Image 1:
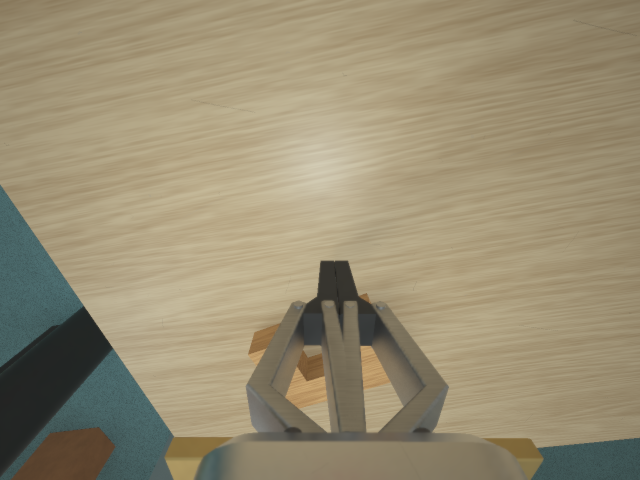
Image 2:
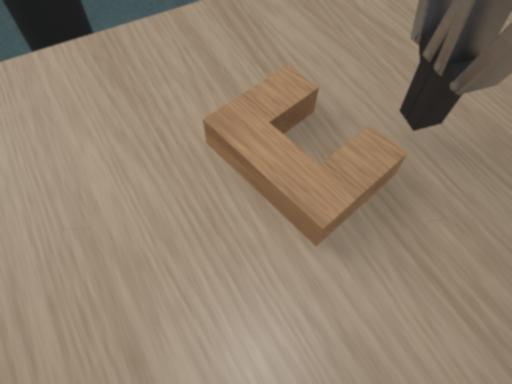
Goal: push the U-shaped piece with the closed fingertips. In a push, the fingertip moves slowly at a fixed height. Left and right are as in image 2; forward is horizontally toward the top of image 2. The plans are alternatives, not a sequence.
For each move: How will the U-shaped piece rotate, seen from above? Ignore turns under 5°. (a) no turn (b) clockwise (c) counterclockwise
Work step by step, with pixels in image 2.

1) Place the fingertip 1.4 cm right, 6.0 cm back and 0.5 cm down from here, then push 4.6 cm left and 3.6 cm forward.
Center of mass: [295, 151]
Path: [463, 202] to [374, 151]
Looking along the push, its line passes 3.2 cm right of the center of mass.
Pushing on the right turns it counterclockwise.
Answer: c

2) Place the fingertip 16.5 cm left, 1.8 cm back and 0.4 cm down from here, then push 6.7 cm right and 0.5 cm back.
Center of mass: [295, 151]
Path: [161, 140] to [269, 148]
Looking along the push, its line passes 0.1 cm left of the center of mass.
The fingertip meets that side 47° from head-on, so it slides along it, and the force ends up left of the center of mass.
That turns it clockwise.
Answer: b

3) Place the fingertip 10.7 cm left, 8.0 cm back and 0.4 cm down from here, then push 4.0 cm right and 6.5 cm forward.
Center of mass: [295, 151]
Path: [252, 231] to [317, 138]
Looking along the push, its line passes 0.7 cm right of the center of mass.
Pushing on the right turns it counterclockwise.
Answer: c

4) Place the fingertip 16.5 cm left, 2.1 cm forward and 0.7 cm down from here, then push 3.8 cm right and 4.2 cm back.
Center of mass: [295, 151]
Path: [168, 96] to [222, 145]
Looking along the push, its line passes 3.0 cm right of the center of mass.
Pushing on the right turns it counterclockwise.
Answer: c

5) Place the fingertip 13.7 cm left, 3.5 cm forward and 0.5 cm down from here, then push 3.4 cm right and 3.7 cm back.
Center of mass: [295, 151]
Path: [210, 81] to [259, 122]
The line of the push goes through the center of mass.
That leaves almost no lever to turn it.
Answer: a
